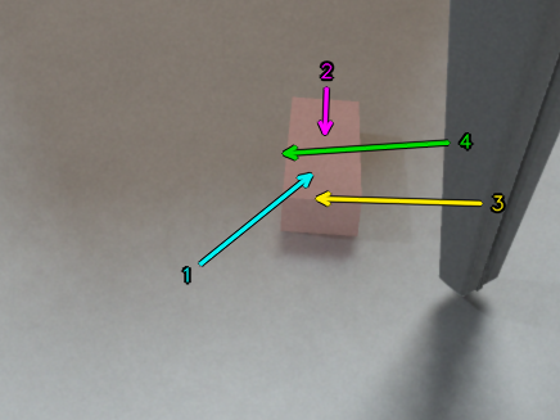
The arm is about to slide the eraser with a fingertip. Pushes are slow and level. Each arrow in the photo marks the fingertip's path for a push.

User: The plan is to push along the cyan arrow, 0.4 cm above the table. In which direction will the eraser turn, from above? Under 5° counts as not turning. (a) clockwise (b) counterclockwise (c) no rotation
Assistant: b
